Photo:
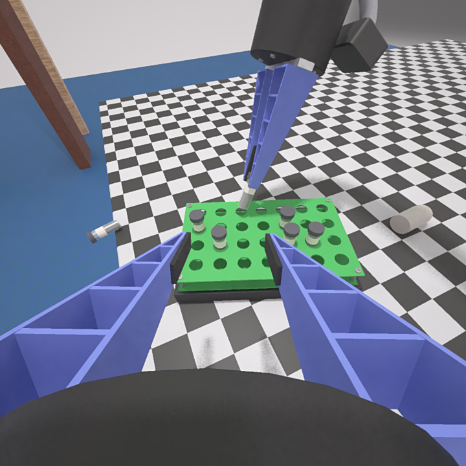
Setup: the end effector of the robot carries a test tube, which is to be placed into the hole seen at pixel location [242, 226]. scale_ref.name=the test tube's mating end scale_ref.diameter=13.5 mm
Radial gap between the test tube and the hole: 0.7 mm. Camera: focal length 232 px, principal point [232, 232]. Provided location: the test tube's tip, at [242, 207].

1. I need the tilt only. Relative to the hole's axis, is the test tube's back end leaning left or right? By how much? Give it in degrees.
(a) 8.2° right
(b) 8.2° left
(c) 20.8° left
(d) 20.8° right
d

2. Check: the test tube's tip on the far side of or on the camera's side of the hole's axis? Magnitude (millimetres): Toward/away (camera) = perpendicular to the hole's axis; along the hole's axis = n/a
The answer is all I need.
22 mm to the far side

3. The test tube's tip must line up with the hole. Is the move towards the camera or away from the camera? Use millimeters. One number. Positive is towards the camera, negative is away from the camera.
22

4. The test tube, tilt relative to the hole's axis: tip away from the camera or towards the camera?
towards

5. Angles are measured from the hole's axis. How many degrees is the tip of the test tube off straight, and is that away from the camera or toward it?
23.1°, toward the camera
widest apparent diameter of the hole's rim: 12 px
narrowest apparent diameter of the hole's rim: 9 px
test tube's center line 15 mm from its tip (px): [246, 196]
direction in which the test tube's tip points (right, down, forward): [-0.34, 0.83, 0.44]
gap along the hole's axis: 11 mm
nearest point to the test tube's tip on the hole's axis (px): [242, 220]
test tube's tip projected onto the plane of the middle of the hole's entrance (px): [242, 213]
